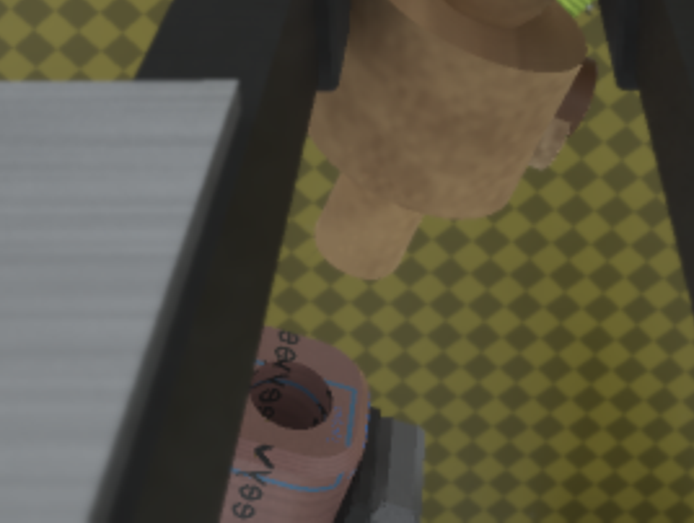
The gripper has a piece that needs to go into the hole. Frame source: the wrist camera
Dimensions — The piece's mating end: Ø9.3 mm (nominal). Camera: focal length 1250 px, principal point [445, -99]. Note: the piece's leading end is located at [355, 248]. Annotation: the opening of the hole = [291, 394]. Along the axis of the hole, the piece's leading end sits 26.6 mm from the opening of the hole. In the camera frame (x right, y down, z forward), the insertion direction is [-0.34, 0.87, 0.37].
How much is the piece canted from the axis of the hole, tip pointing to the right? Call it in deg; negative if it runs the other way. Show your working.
Tip at [355, 248]
20 mm back along its center line: [433, 90]
If it were straight, that would be at [419, 88]
The difference has a component of 13.2 px to the right
At about 10.43 px/mm, that's 13.2 / 10.43 = 1.3 mm
Its rear end leans asin(1.3 / 20) = 4° that way, so its tip points to the left
=> -4
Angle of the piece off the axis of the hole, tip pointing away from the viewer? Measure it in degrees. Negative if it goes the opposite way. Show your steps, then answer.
Tip at [355, 248]
20 mm back along its center line: [433, 90]
If it were straight, that would be at [419, 88]
The difference has a component of 4.2 px away from the viewer
At about 5.27 px/mm, that's 4.2 / 5.27 = 0.8 mm
Its rear end leans asin(0.8 / 20) = 2° that way, so its tip points toward the viewer
=> -2
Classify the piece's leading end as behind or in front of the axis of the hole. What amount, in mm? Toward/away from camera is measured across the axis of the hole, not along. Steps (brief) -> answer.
Tip at [355, 248], hole at [291, 394]
Gap along the axis ≈ 26.6 mm
Pushed straight in, it lands at [280, 433]
Its miss has a component of 40.2 px toward the viewer
Scale that way ≈ 6.87 px/mm
Offset = 40.2 / 6.87 = 5.9 mm
=> in front, 5.9 mm
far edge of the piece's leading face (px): [364, 224]
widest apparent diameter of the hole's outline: 87 px
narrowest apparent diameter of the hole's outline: 65 px
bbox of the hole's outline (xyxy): [248, 360, 332, 429]
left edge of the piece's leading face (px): [316, 229]
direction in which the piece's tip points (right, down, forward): [-0.40, 0.85, 0.33]
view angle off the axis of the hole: 46°
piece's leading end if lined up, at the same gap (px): [363, 213]
